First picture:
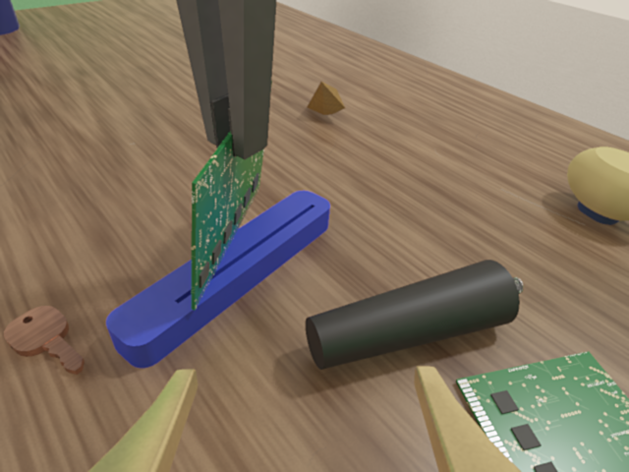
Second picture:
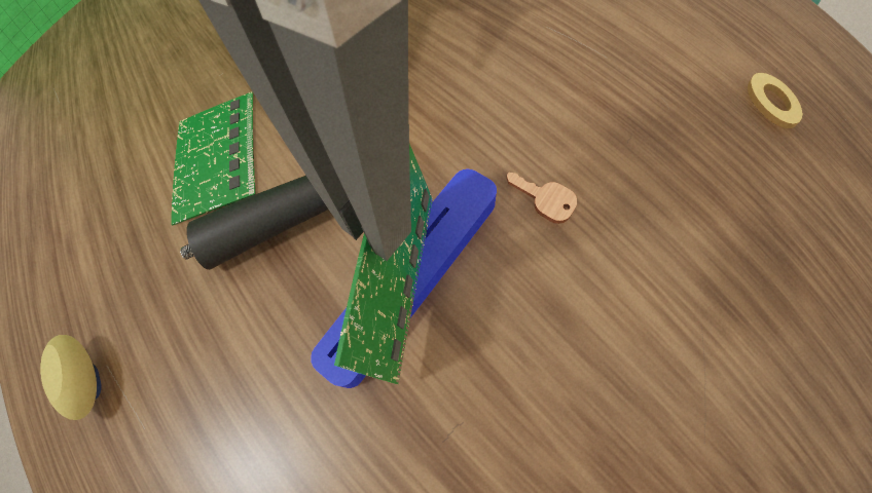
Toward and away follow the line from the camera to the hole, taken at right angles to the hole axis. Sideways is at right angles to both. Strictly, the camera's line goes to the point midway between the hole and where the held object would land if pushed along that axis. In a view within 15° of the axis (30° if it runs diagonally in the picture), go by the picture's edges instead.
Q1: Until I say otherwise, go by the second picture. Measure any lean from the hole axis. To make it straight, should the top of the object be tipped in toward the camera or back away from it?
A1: It should be tipped 3.9 degrees in toward the camera.
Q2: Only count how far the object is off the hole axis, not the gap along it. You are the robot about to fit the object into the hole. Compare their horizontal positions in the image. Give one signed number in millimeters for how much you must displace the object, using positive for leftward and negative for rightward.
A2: +9.1 mm
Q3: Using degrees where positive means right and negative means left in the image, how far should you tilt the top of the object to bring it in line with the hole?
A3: 6.3°
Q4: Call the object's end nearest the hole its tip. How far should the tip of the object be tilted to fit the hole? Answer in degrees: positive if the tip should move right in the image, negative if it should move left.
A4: -6.3°
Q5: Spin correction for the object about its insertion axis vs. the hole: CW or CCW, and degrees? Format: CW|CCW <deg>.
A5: CW 27.2
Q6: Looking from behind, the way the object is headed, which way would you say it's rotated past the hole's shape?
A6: Counterclockwise.
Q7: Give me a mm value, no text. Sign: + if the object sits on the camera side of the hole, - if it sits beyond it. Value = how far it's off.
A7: 8.3
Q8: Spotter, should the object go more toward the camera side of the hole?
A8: No
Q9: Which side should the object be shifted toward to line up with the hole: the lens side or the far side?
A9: the far side
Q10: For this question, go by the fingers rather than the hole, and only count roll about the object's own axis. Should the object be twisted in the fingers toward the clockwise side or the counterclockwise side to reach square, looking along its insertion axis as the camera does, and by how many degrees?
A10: the clockwise side, 27.4 degrees
